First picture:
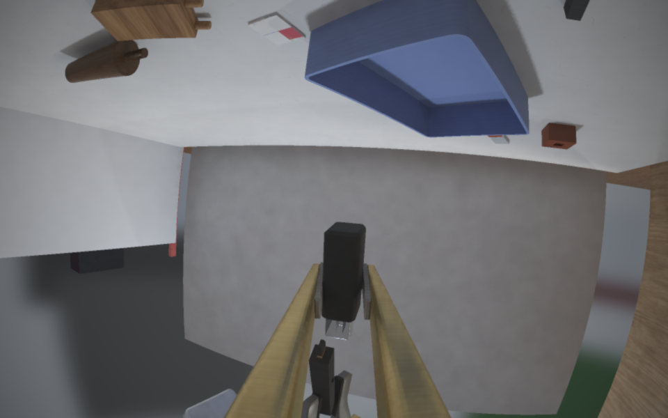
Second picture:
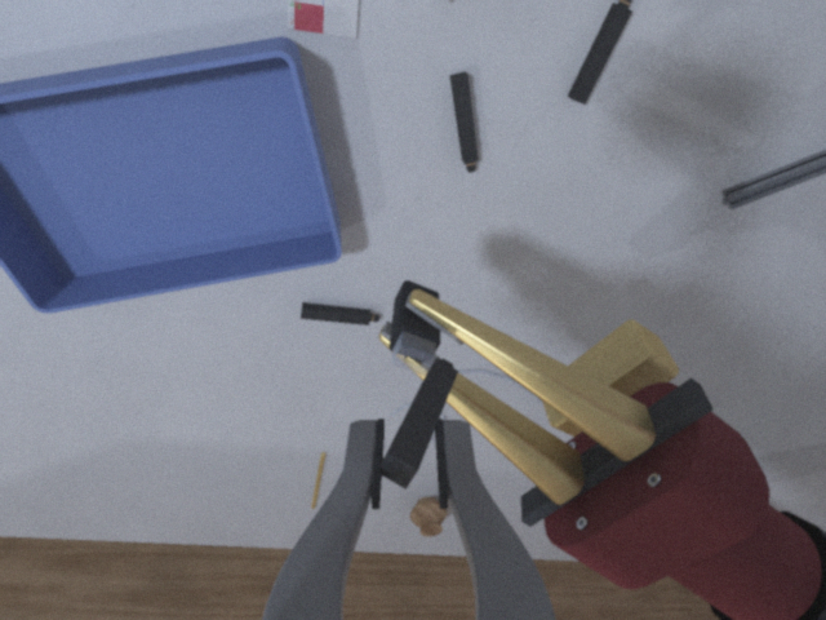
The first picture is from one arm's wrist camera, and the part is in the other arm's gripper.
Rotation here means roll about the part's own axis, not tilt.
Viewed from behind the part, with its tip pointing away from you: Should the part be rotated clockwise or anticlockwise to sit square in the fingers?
Anticlockwise
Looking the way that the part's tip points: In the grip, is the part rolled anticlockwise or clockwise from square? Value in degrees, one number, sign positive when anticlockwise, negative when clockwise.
-24
